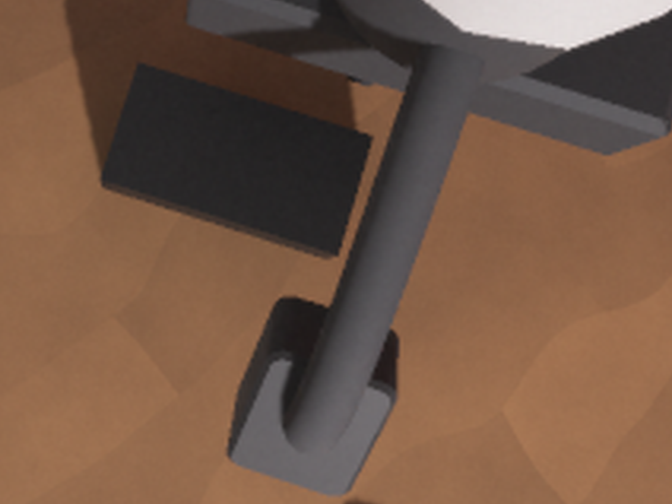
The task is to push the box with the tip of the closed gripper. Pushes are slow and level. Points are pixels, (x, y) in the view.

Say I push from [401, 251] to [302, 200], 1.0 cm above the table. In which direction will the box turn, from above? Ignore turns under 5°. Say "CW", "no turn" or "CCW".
no turn
